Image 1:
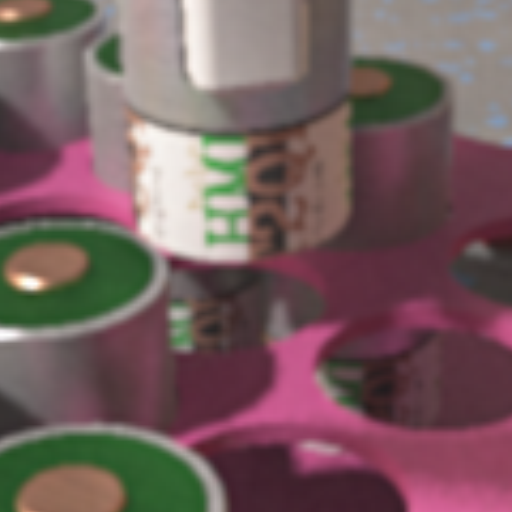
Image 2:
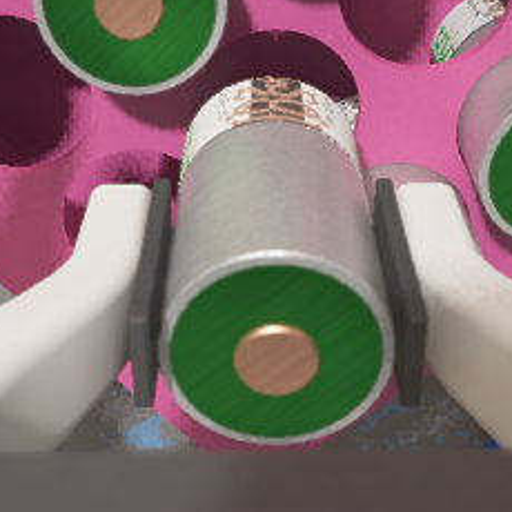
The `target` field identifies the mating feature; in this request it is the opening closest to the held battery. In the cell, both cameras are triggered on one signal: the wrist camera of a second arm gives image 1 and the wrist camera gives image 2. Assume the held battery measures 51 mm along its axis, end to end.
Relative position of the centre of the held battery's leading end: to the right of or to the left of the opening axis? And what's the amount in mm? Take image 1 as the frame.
right, 3 mm
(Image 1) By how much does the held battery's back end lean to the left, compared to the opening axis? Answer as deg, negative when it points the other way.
0.0
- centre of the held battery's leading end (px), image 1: (240, 212)
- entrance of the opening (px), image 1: (221, 296)
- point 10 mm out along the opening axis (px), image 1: (218, 224)
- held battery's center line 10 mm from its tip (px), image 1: (238, 136)
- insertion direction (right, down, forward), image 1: [0.07, 0.83, 0.55]
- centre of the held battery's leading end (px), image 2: (270, 158)
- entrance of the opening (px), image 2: (276, 111)
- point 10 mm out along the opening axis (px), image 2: (277, 137)
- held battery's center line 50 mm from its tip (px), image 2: (276, 356)
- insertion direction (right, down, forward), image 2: [-0.01, -0.52, 0.85]
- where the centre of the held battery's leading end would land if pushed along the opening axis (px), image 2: (269, 126)
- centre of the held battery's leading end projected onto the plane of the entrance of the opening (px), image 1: (243, 297)
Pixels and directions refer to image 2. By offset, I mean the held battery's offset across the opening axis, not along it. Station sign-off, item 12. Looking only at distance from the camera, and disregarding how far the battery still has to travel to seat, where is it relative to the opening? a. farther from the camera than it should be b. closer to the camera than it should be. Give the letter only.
a
